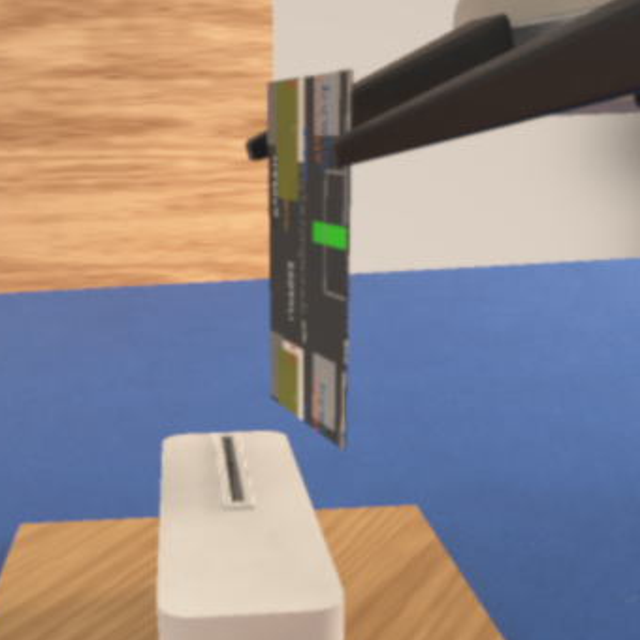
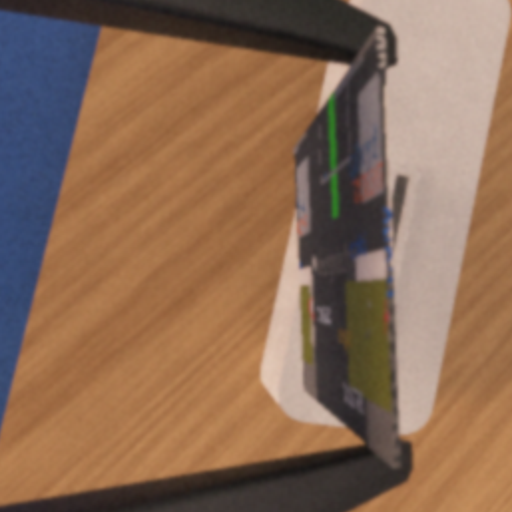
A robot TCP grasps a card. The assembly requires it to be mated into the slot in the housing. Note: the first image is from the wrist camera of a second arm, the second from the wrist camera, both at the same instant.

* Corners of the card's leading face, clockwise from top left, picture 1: [272, 399], [275, 399], [343, 448], [340, 449]
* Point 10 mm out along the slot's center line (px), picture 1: [231, 430]
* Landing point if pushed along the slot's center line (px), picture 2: [294, 270]
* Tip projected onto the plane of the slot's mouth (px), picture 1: [304, 460]
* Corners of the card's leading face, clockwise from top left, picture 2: [294, 154], [298, 154], [307, 383], [303, 383]
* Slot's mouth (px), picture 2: [380, 284]

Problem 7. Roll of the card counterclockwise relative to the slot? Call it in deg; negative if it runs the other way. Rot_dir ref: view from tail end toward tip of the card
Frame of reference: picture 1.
13.9

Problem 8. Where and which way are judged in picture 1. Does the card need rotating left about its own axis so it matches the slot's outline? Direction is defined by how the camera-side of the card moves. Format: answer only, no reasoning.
Yes

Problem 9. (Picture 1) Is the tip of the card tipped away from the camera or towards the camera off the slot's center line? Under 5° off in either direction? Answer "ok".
ok
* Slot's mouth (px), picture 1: [232, 464]
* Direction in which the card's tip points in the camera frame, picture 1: [0.02, 0.92, 0.39]

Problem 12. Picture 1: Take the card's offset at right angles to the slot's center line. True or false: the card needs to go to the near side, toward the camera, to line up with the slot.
True
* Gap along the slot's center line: 11.2 mm
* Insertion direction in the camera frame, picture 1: [0.02, 0.92, 0.39]
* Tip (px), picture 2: [300, 269]
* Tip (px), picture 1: [304, 422]
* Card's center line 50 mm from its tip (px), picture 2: [339, 260]
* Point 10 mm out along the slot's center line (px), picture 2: [390, 284]

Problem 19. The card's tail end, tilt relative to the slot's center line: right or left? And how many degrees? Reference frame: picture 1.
0.0°

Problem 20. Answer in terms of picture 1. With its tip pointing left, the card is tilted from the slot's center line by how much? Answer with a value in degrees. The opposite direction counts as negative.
0.0
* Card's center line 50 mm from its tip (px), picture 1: [305, 232]
